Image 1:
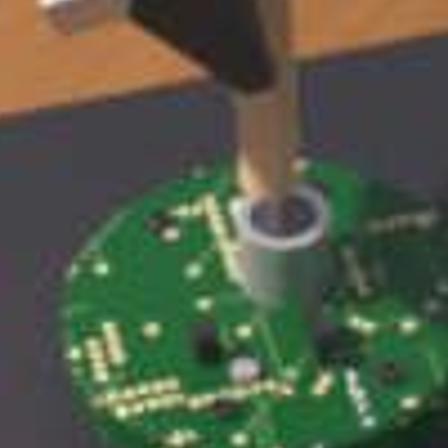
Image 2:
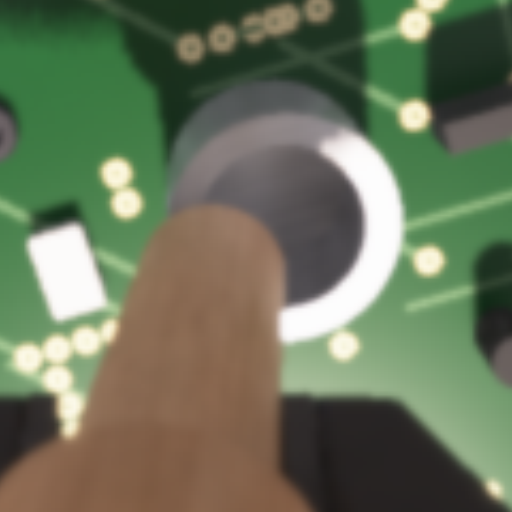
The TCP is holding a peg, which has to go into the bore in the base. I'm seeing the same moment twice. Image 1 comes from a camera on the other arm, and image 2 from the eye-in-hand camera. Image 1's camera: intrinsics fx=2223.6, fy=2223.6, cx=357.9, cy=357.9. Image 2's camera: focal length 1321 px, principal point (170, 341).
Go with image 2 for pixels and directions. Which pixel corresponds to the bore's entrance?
(283, 229)

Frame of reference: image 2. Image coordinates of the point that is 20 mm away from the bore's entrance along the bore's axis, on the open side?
(317, 340)

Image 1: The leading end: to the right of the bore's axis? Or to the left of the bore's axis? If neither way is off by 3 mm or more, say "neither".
neither

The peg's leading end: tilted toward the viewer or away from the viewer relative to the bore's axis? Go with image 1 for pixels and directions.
toward

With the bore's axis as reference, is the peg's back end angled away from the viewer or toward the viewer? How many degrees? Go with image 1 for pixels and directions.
away, 5°

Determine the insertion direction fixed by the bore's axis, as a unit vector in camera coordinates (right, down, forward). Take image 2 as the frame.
[0.00, -0.34, 0.94]

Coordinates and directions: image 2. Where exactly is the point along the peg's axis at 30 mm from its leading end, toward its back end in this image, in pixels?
(166, 502)

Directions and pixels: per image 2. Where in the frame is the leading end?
(211, 275)

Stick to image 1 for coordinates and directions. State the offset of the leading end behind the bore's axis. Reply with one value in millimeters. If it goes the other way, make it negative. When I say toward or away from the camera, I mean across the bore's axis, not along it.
5

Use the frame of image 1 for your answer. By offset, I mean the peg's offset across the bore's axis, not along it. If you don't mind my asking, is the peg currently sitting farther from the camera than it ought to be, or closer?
farther

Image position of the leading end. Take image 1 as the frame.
(269, 182)

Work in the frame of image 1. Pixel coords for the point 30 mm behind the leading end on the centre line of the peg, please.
(261, 13)

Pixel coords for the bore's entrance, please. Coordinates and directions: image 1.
(283, 215)

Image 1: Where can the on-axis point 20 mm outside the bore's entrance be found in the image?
(277, 113)

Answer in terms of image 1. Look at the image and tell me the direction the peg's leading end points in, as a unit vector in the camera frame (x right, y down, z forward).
[0.01, 0.75, 0.66]

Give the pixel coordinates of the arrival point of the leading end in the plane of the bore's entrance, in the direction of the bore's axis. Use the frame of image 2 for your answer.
(210, 263)

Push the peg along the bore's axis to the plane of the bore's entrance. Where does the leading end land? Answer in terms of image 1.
(270, 195)
